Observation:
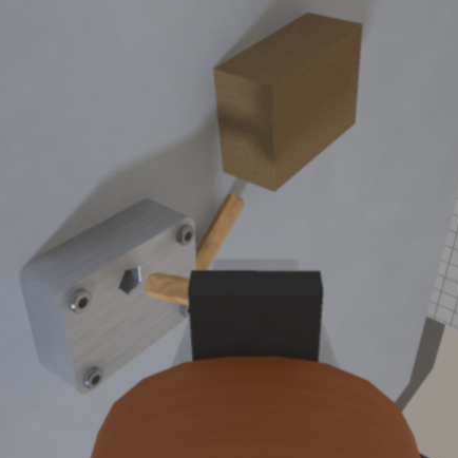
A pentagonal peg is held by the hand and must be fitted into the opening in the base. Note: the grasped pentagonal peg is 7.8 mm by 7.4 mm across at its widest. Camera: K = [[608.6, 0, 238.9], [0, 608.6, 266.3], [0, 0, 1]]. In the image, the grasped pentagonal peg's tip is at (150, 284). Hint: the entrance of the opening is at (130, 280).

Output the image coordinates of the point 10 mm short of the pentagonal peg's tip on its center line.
(179, 289)
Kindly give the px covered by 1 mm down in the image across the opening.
3.4
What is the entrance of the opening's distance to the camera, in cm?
18.3 cm
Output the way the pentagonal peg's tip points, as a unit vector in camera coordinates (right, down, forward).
[-0.89, -0.14, 0.44]
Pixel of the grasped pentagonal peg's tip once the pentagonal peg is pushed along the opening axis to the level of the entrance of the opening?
(138, 277)
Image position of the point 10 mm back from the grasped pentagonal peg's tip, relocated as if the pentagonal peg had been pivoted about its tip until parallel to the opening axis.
(175, 297)
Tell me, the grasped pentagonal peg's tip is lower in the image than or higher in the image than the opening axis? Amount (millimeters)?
higher, 2 mm
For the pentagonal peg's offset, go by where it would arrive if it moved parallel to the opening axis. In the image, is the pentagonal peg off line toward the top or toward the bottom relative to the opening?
Toward the top
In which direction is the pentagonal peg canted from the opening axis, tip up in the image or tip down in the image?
down
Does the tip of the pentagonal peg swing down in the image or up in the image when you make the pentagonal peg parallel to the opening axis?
up
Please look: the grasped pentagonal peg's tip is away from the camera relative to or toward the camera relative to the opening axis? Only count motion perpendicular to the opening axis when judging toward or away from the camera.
away
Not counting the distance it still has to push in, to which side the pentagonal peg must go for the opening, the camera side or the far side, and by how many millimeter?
To the camera side, 2 mm.
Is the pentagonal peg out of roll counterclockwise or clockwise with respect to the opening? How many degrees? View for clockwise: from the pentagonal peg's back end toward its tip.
clockwise, 3.5°
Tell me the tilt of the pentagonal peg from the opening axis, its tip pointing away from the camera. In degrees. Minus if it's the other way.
0.0
